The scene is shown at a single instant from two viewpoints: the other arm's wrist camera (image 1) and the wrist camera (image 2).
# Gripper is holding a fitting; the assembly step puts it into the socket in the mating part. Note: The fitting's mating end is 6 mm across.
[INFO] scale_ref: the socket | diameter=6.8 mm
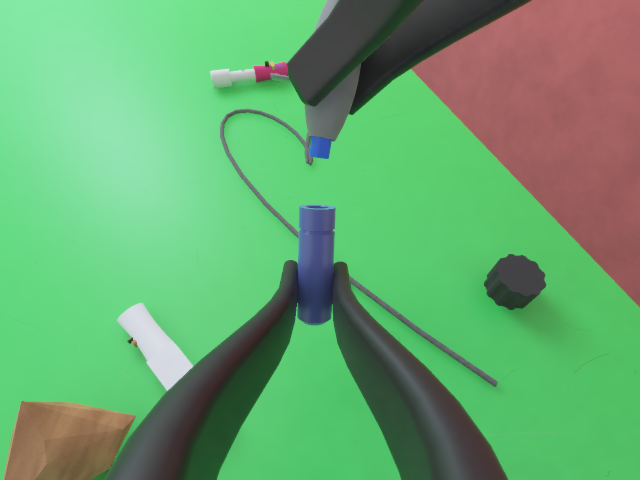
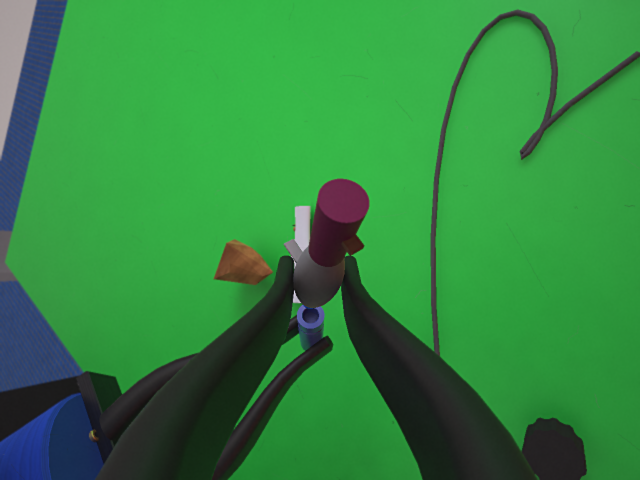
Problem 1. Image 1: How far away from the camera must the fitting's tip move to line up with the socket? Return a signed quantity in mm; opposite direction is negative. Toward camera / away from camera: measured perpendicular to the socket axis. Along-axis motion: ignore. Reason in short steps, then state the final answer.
Image 1: tip at [318, 157], socket at [317, 206]
Image 2: tip at [309, 301], socket at [310, 315]
Let g be the gap along the axis, d the offset away from image 1's camera, and s the offset to the right in image 1
s ≈ 0.0 mm
In image 1 it looks 14.7 mm out along the axis: 0.99 g + 0.13 d = 14.7
In image 2 it looks -0.2 mm across the axis (right is positive): 0.85 d + 0.52 s = -0.2
Solving: g = 14.9 mm, d = -0.2 mm
Answer: 0.2

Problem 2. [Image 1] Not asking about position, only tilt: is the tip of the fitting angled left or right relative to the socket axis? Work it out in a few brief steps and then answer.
Tip at [318, 157]
10 mm back along its center line: [324, 123]
If it were straight, that would be at [319, 122]
The difference has a component of 4.6 px right
At about 3.4 px/mm, that's 4.6 / 3.4 = 1.4 mm
Its rear end leans asin(1.4 / 10) = 8° that way, so its tip points left
Answer: Left

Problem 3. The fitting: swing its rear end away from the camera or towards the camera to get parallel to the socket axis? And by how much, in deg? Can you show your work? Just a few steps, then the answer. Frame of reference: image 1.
If it were straight, the fitting would be seen about 90° from end-on
It's seen about 93° from end-on
Its rear end leans 93 - 90 = 3° away from the camera, so its tip points towards the camera
Answer: Towards, 3°
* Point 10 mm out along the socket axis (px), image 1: [318, 173]
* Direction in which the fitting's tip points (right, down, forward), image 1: [-0.16, 0.97, 0.16]
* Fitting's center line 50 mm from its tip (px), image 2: [330, 240]
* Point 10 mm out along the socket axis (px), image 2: [310, 305]
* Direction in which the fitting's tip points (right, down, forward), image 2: [-0.13, 0.46, 0.88]
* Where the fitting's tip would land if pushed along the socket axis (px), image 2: [310, 315]
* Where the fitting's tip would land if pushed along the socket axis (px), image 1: [317, 206]
